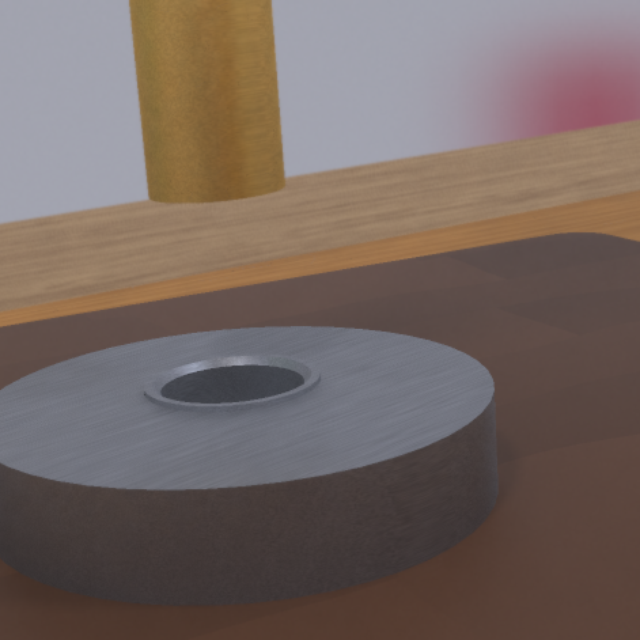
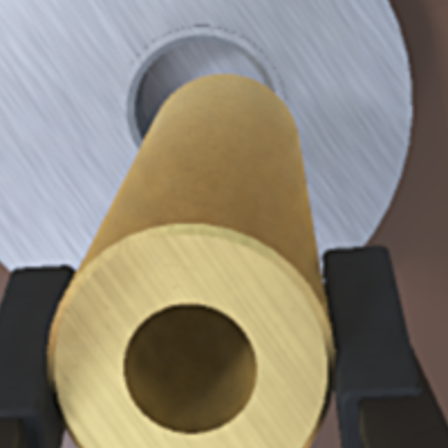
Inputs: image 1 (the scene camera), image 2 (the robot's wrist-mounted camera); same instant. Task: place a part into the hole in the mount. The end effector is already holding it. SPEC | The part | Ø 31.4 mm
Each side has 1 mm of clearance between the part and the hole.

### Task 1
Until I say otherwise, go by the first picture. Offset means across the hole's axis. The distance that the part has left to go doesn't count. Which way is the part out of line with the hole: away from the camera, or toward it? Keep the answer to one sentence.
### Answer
It is out of line away from the camera.
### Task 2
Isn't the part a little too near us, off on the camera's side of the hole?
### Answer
No
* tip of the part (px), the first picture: (216, 191)
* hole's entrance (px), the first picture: (231, 378)
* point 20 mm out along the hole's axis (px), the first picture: (224, 294)
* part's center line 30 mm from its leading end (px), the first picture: (205, 57)
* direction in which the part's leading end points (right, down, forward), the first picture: [0.09, 0.97, 0.24]
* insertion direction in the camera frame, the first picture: [0.09, 0.97, 0.24]
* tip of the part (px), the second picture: (224, 148)
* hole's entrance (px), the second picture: (201, 110)
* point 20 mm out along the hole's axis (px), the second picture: (197, 125)
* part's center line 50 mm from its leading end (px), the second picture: (215, 208)
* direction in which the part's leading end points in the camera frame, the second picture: [0.05, -0.07, 1.00]
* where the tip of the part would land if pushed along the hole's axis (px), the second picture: (230, 113)
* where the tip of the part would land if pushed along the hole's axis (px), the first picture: (232, 370)
